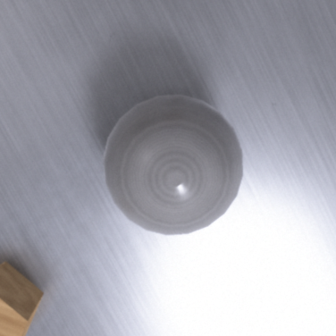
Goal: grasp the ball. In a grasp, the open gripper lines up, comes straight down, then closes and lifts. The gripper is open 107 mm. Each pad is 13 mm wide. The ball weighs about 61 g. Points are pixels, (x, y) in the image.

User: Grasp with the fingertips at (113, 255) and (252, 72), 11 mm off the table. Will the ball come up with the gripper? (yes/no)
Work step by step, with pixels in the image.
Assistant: Way in: clear.
The fingers overlap it by 46 mm from their tips.
Width at the pads: 57 mm
Once gripped, the pads press on it head-on.
Weight: about 61 g
Center of mass: (172, 164), 6 mm horizontally from the middle of where it's gripped
The pads can hold that.
Answer: yes
